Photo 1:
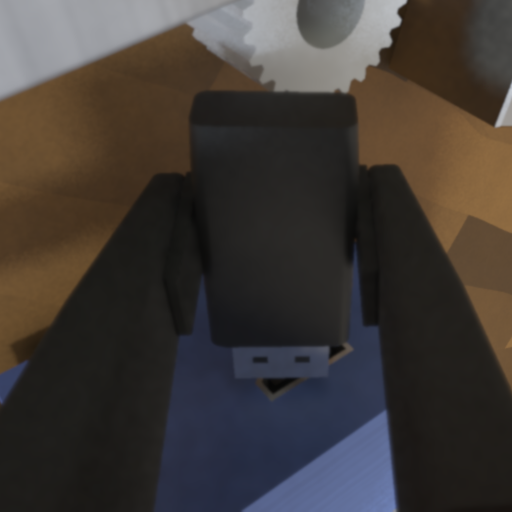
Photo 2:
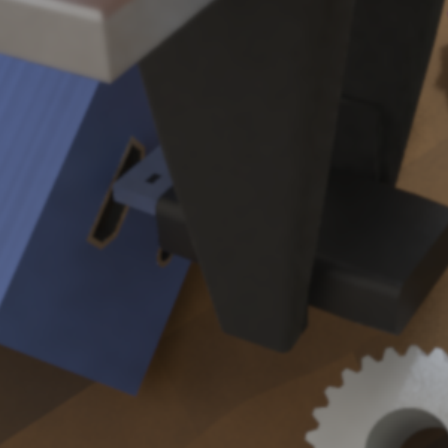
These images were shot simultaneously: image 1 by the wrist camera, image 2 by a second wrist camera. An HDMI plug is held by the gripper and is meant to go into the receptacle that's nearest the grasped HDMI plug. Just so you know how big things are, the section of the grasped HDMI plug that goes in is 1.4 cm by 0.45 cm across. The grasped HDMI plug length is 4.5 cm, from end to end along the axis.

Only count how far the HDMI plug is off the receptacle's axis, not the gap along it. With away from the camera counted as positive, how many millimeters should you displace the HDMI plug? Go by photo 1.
2.9 mm

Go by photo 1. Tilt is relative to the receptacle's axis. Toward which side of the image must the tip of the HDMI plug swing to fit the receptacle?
Right

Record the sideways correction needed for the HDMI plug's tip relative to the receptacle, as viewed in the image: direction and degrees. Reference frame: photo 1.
Right, 2.1°

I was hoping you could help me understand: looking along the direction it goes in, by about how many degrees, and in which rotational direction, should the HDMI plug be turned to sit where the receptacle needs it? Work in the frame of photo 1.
36.5° counterclockwise

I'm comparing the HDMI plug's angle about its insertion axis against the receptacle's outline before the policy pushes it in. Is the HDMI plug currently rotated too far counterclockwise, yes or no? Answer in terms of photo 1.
No.

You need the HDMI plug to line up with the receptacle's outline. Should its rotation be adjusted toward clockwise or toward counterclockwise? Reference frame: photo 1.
It should be adjusted toward counterclockwise.

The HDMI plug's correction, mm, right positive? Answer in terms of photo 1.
3.0 mm

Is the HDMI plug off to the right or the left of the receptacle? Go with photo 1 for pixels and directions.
It's off to the left.
